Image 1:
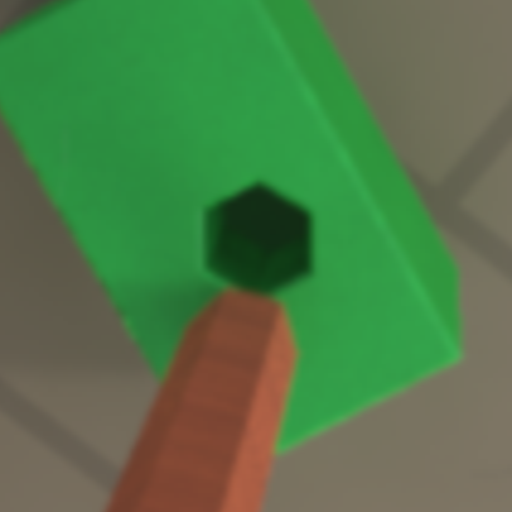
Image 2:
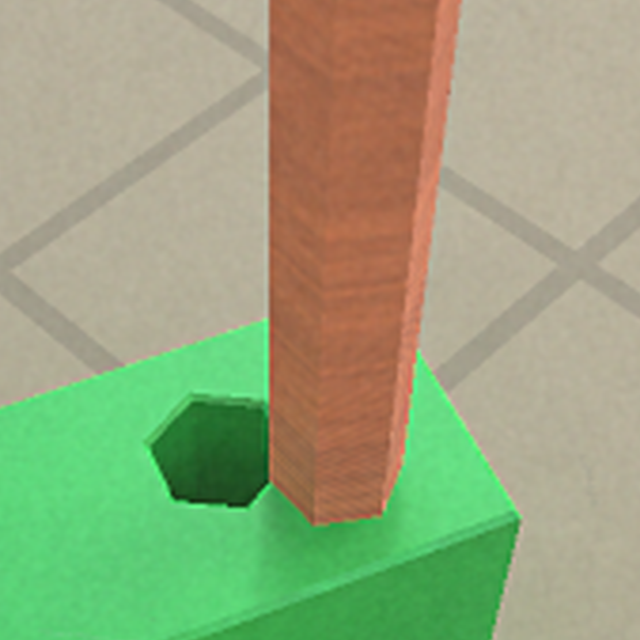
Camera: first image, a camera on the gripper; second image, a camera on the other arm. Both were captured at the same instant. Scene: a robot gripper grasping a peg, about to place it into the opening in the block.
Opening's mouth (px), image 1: [256, 242]
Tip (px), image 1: [242, 339]
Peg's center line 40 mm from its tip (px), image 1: [191, 488]
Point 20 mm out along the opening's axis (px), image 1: [235, 297]
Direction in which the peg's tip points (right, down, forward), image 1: [0.00, -0.17, 0.99]
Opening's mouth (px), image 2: [218, 450]
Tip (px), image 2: [336, 472]
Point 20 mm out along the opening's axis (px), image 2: [210, 286]
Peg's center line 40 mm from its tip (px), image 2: [361, 86]
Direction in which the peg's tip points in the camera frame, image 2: [0.03, 0.54, 0.84]
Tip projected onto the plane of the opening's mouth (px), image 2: [336, 473]
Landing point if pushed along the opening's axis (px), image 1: [242, 339]
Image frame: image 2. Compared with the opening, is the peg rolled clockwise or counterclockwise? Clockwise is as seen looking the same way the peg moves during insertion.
Counterclockwise
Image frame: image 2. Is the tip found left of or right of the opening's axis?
Right
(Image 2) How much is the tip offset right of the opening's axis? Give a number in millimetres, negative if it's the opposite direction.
+9.6
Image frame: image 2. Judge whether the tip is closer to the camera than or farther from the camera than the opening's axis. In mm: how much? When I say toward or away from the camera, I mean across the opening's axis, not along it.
Closer, 2.3 mm
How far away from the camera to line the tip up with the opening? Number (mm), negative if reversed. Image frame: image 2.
+2.3
